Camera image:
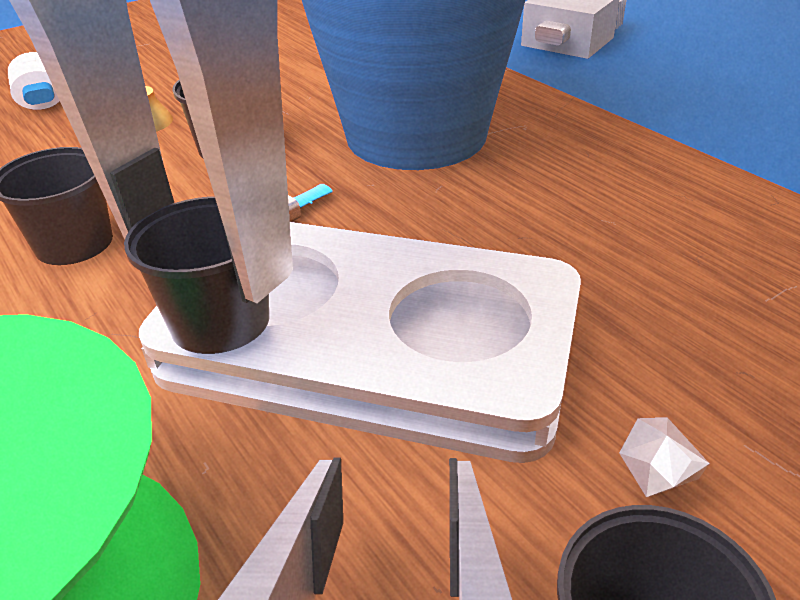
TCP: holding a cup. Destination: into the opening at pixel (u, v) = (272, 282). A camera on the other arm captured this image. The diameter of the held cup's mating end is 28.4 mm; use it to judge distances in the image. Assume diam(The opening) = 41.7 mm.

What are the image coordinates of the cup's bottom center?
(220, 321)
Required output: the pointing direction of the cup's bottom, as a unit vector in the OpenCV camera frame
[0.04, 0.80, 0.60]
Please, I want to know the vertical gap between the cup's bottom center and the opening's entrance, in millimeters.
2
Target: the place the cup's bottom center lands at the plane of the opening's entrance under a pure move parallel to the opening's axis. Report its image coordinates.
(221, 326)
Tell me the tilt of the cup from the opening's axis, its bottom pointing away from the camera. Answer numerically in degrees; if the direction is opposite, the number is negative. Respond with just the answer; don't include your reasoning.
-3
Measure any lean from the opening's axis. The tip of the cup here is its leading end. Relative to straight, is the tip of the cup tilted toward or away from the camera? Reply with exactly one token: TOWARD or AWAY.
TOWARD
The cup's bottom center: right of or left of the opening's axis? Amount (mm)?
17 mm left
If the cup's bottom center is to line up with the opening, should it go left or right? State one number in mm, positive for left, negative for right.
-17
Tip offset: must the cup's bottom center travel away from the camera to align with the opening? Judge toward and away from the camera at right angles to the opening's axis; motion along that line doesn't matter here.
Yes
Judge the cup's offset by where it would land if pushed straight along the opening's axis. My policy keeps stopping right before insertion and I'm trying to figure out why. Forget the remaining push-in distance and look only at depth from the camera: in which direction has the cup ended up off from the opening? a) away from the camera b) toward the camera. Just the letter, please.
b
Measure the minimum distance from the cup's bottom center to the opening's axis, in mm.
24
